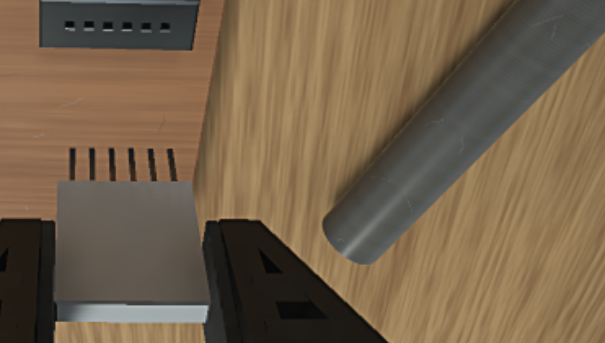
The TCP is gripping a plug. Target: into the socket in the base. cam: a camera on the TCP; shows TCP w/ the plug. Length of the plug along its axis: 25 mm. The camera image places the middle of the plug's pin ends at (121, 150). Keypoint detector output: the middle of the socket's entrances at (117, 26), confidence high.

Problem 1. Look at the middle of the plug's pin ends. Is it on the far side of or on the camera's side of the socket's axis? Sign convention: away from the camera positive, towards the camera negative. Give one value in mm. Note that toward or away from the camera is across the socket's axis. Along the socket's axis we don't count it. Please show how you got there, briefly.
Tip at (121, 150), socket at (117, 26)
Gap along the axis ≈ 11.0 mm
Pushed straight in, it lands at (117, 95)
Its miss has a component of 68.5 px away from the camera
Scale that way ≈ 5.7 px/mm
Offset = 68.5 / 5.7 = 12.0 mm
So: +12.0
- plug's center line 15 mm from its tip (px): (126, 239)
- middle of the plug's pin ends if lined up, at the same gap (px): (121, 79)
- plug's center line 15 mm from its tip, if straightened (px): (126, 243)
